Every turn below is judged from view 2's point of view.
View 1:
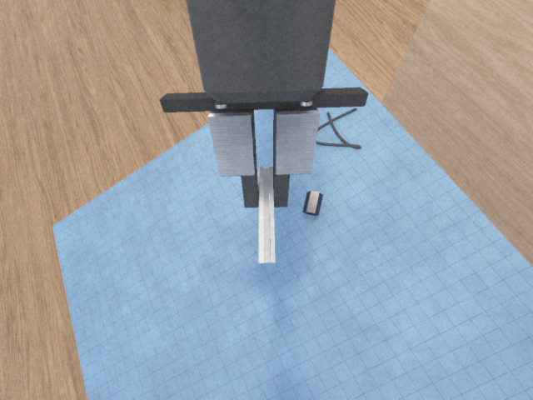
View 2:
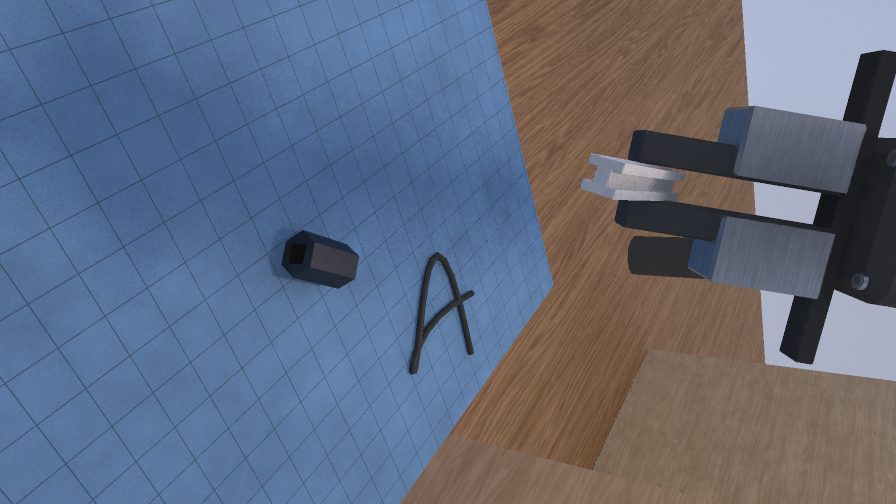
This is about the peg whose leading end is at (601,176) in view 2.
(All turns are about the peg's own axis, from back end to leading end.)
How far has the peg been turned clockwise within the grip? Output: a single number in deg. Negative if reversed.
7
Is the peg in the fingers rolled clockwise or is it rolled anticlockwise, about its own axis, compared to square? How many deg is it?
Clockwise, 7°
